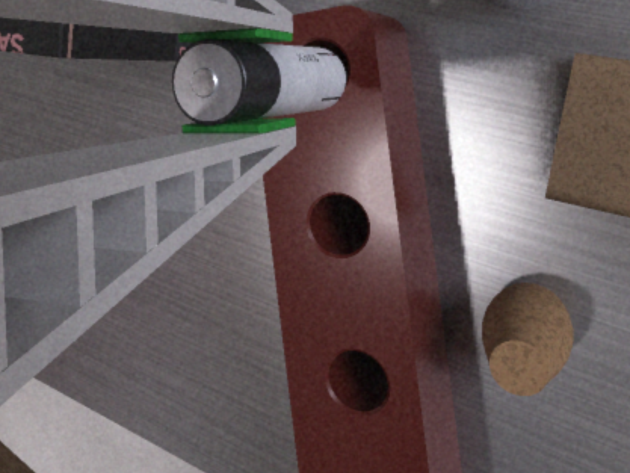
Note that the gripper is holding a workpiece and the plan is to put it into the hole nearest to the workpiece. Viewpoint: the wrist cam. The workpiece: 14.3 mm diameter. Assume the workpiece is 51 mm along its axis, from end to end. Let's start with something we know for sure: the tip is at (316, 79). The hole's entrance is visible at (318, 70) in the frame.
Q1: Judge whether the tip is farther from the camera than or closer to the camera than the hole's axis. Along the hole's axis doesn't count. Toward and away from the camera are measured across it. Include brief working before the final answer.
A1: Tip at (316, 79), hole at (318, 70)
Gap along the axis ≈ 24.9 mm
Pushed straight in, it lands at (348, 78)
Its miss has a component of 30.4 px closer to the camera
Scale that way ≈ 3.67 px/mm
Offset = 30.4 / 3.67 = 8.3 mm
Answer: Closer
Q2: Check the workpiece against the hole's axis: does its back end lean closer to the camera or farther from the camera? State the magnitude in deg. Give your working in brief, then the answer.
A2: Tip at (316, 79)
50 mm back along its center line: (206, 82)
If it were straight, that would be at (213, 81)
The difference has a component of 6.7 px farther from the camera
At about 5.33 px/mm, that's 6.7 / 5.33 = 1.3 mm
Its back end leans asin(1.3 / 50) = 1° that way, so its tip points closer to the camera
Answer: Farther, 1 degree
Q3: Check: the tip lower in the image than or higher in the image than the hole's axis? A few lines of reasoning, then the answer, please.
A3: Tip at (316, 79), hole at (318, 70)
Gap along the axis ≈ 24.9 mm
Pushed straight in, it lands at (348, 78)
Its miss has a component of 8.2 px down in the image
Scale that way ≈ 3.81 px/mm
Offset = 8.2 / 3.81 = 2.2 mm
Answer: Lower
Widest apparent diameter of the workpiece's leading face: 63 px
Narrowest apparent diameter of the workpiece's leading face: 59 px
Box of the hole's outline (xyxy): [290, 39, 347, 100]
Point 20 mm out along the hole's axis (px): (290, 69)
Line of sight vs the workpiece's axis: 21 degrees
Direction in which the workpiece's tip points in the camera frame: [0.49, -0.04, 0.87]
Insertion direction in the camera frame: [0.46, -0.04, 0.89]
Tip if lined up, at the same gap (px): (282, 69)
